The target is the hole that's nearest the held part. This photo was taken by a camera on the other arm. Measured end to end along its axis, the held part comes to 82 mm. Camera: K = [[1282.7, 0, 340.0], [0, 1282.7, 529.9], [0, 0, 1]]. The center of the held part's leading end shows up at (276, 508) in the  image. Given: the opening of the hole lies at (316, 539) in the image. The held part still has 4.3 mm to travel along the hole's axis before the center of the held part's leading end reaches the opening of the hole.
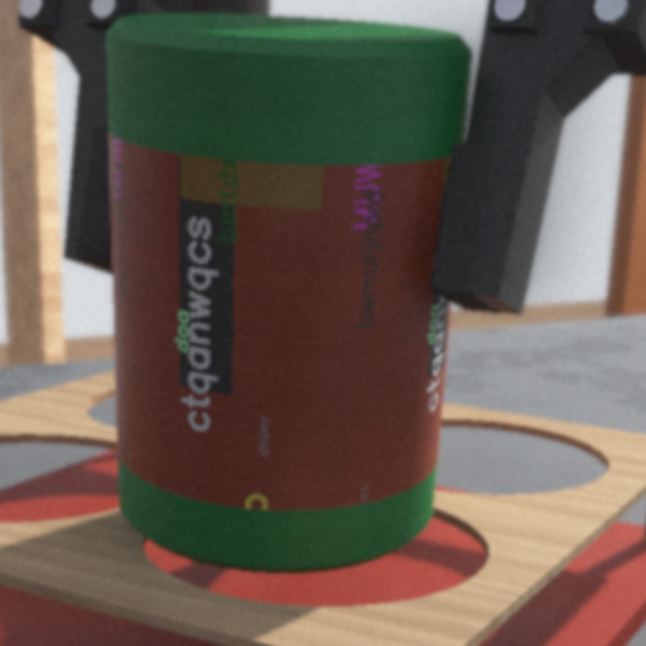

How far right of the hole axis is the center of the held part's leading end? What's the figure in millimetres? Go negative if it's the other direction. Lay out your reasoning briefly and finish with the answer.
Leading end at (276, 508), hole at (316, 539)
Gap along the axis ≈ 4.3 mm
Pushed straight in, it lands at (276, 530)
Its miss has a component of 41.1 px left
Scale that way ≈ 5.5 px/mm
Offset = 41.1 / 5.5 = 7.5 mm
Answer: -7.5
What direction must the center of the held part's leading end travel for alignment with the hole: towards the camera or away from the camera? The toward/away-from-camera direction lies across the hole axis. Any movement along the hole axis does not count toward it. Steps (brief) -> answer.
Leading end at (276, 508), hole at (316, 539)
Gap along the axis ≈ 4.3 mm
Pushed straight in, it lands at (276, 530)
Its miss has a component of 8.2 px away from the camera
Scale that way ≈ 1.84 px/mm
Offset = 8.2 / 1.84 = 4.5 mm
Answer: Towards
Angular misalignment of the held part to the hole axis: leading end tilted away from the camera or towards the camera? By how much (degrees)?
Away, 6°
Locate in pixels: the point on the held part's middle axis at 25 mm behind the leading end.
(280, 377)
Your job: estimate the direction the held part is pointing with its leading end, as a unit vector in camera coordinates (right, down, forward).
[-0.05, 0.91, 0.42]
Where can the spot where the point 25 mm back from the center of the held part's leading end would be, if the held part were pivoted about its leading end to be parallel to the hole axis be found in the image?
(279, 373)
